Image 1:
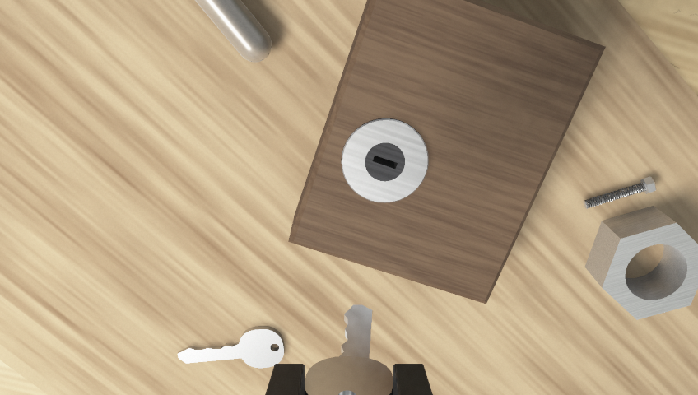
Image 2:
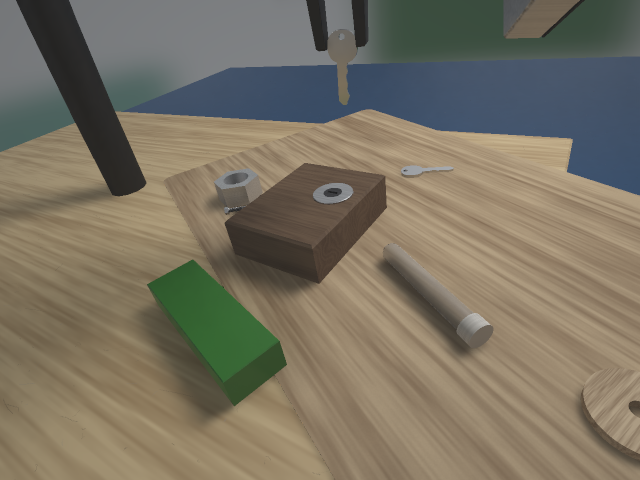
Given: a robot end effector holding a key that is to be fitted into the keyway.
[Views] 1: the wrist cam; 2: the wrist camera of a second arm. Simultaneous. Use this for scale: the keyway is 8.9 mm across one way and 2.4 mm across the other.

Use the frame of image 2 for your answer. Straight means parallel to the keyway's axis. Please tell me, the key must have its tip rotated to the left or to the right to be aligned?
To the right.
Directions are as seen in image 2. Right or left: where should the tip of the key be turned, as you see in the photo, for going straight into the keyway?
right
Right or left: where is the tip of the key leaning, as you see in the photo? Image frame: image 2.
left
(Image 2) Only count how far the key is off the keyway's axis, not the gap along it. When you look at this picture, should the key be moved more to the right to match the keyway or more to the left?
left
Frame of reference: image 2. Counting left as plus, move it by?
17.3 mm
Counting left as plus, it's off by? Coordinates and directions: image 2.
-17.3 mm
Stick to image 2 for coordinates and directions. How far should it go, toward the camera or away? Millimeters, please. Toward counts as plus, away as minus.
+23.6 mm
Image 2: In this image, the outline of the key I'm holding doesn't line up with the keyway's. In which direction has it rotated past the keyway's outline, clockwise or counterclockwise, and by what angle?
Counterclockwise, 19°.
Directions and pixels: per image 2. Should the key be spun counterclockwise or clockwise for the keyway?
Clockwise
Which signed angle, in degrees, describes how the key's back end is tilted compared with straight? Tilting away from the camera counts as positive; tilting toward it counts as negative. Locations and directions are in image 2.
-2°
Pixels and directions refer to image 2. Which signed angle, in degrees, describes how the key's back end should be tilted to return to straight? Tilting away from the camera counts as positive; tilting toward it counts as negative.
+2°
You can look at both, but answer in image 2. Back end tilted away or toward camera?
toward
